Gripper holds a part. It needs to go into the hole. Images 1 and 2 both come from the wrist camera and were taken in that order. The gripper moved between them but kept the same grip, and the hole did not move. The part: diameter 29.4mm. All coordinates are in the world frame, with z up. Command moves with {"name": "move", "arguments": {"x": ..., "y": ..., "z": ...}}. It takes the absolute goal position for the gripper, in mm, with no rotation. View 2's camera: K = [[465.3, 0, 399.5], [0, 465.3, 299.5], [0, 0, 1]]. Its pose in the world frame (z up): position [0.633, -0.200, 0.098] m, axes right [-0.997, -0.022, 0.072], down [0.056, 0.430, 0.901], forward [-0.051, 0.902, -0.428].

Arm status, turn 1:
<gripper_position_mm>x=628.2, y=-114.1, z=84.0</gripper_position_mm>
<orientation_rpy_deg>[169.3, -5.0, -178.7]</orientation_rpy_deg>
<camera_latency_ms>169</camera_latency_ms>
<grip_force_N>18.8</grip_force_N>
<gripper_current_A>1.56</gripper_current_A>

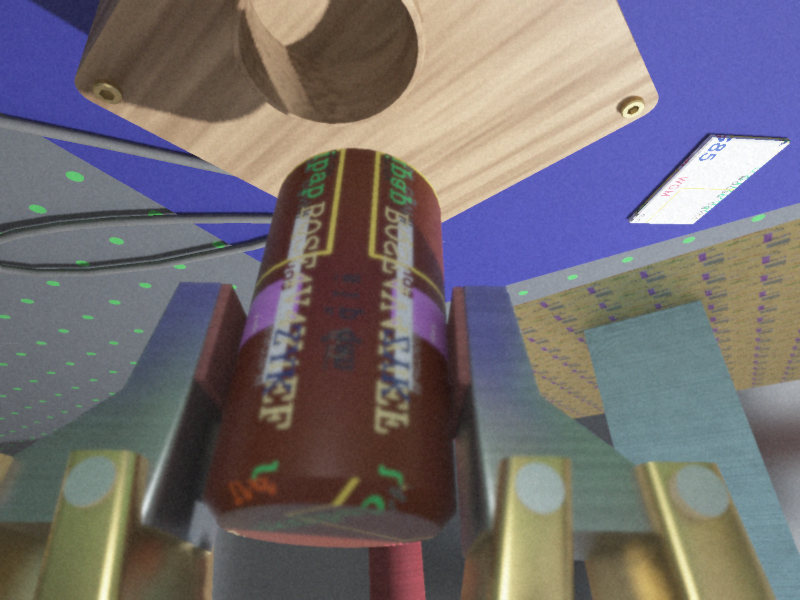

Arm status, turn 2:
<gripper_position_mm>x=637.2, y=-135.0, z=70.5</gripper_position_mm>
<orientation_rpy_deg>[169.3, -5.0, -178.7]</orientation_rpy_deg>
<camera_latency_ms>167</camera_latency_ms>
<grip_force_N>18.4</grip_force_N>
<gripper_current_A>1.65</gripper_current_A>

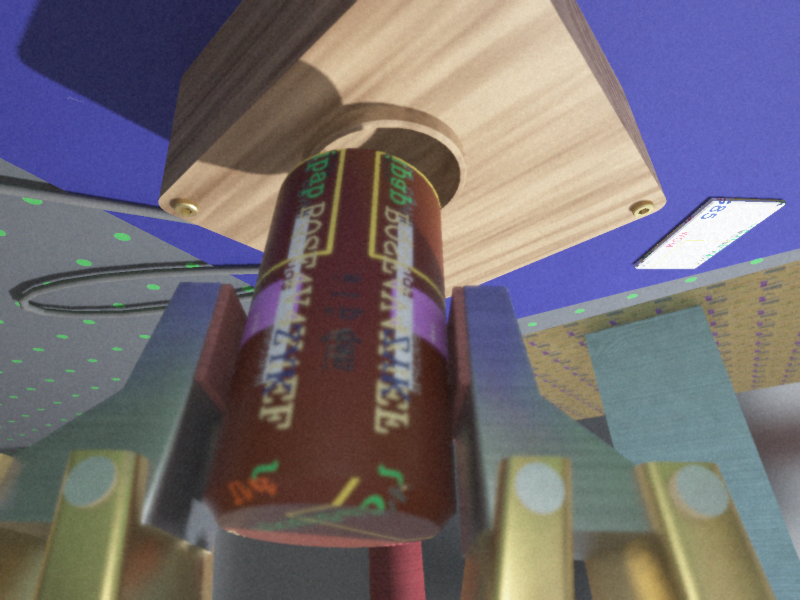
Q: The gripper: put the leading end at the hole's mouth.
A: {"name": "move", "arguments": {"x": 632.0, "y": -125.8, "z": 57.7}}
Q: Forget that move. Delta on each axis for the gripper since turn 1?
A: x=9.0, y=-20.9, z=-13.5
